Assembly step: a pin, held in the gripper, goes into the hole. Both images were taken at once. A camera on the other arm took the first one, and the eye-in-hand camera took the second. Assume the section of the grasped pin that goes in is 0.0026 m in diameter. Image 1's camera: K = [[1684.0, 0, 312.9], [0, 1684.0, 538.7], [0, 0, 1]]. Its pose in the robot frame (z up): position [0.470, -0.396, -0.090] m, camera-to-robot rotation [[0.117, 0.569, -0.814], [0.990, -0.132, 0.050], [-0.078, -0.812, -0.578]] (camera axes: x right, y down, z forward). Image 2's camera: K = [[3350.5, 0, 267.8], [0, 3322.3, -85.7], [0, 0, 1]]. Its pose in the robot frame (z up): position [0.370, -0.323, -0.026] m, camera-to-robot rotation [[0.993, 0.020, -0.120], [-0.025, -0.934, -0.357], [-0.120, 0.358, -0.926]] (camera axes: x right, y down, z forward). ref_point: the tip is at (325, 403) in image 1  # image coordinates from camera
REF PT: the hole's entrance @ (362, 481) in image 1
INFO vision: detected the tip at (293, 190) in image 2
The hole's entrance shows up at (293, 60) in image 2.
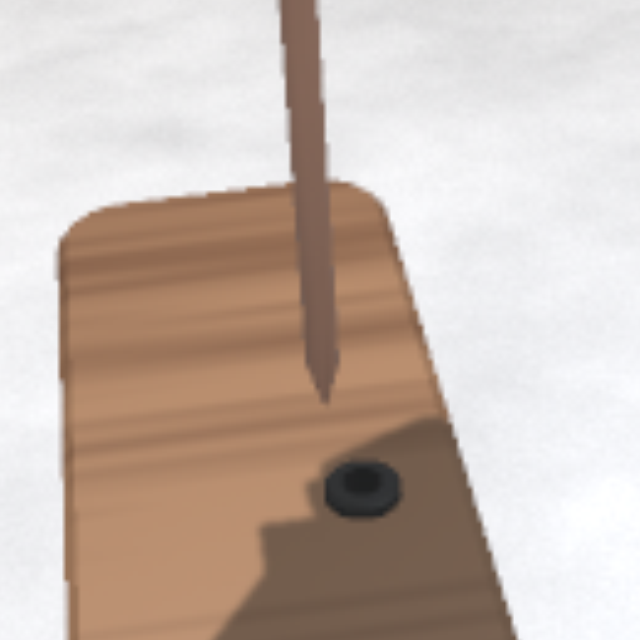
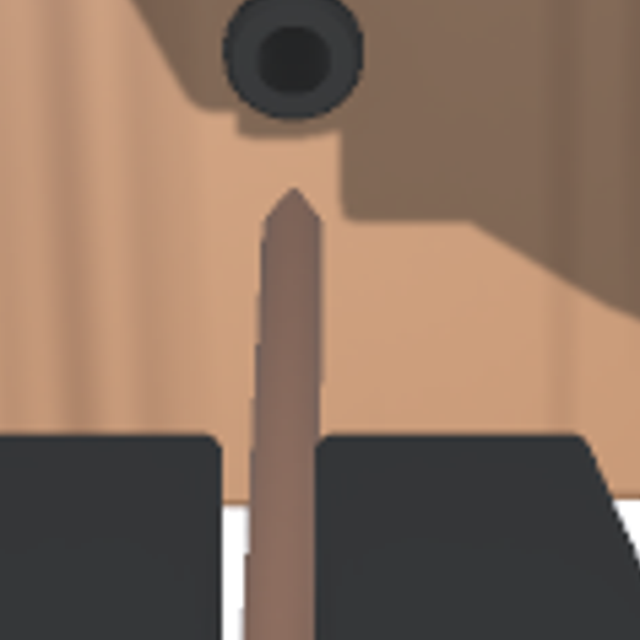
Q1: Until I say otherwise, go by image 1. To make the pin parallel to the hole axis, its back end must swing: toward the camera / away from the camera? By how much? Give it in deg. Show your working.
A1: Tip at (325, 403)
30 mm back along its center line: (301, 50)
If it were straight, that would be at (299, 55)
The difference has a component of 4.3 px away from the camera
At about 6.7 px/mm, that's 4.3 / 6.7 = 0.6 mm
Its back end leans asin(0.6 / 30) = 1° that way, so its tip points toward the camera
Answer: toward, 1 degree
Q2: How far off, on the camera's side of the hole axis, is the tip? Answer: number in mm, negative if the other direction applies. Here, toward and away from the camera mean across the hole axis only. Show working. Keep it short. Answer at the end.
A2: Image 1: tip at (325, 403), hole at (362, 481)
Image 2: tip at (293, 190), hole at (293, 60)
Let g be the gap along the axis, d the offset away from image 1's camera, and s the offset to the right in image 1
s ≈ -2.6 mm
In image 1 it looks 6.4 mm out along the axis: 0.76 g + 0.65 d + 0.01 s = 6.4
In image 2 it looks -0.1 mm across the axis (right is positive): -1.0 d + 0.09 s = -0.1
Solving: g = 8.6 mm, d = -0.1 mm
Answer: +0.1
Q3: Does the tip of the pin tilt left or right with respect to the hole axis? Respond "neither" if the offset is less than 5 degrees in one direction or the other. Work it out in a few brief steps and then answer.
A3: Tip at (325, 403)
30 mm back along its center line: (301, 50)
If it were straight, that would be at (299, 55)
The difference has a component of 2.5 px right
At about 14.63 px/mm, that's 2.5 / 14.63 = 0.2 mm
Its back end leans asin(0.2 / 30) = 0° that way
Answer: neither
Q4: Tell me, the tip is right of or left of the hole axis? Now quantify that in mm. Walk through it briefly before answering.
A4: Tip at (325, 403), hole at (362, 481)
Gap along the axis ≈ 8.5 mm
Pushed straight in, it lands at (331, 484)
Its miss has a component of 31.2 px left
Scale that way ≈ 11.97 px/mm
Offset = 31.2 / 11.97 = 2.6 mm
Answer: left, 2.6 mm
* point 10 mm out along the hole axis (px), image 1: (356, 385)
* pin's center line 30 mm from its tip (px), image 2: (282, 547)
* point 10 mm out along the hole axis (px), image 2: (295, 151)
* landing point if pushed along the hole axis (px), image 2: (292, 111)
